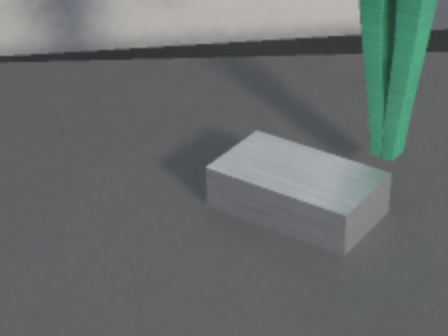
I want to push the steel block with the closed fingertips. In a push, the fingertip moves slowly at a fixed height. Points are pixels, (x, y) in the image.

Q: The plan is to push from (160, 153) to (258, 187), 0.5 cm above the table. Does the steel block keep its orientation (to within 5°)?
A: Yes
